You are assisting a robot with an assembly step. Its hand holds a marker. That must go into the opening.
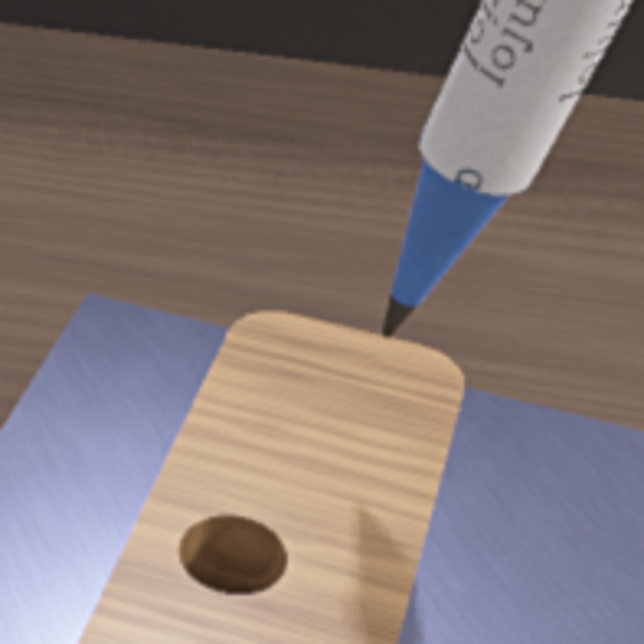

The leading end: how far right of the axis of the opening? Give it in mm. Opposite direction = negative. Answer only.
14.7
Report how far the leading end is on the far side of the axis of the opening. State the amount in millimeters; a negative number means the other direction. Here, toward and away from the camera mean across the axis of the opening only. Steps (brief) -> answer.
Leading end at x=386, y=335, opening at x=233, y=554
Gap along the axis ≈ 23.0 mm
Pushed straight in, it lands at x=355, y=448
Its miss has a component of 128.9 px away from the camera
Scale that way ≈ 4.39 px/mm
Offset = 128.9 / 4.39 = 29.4 mm
So: 29.4
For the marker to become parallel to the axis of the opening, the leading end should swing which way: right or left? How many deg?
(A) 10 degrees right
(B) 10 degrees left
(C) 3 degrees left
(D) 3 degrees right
A
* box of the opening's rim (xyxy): [178, 514, 287, 595]
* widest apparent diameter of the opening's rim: 110 px
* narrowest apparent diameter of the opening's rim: 79 px
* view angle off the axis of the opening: 43 degrees
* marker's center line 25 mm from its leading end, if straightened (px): x=427, y=185
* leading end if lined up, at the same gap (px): x=254, y=441
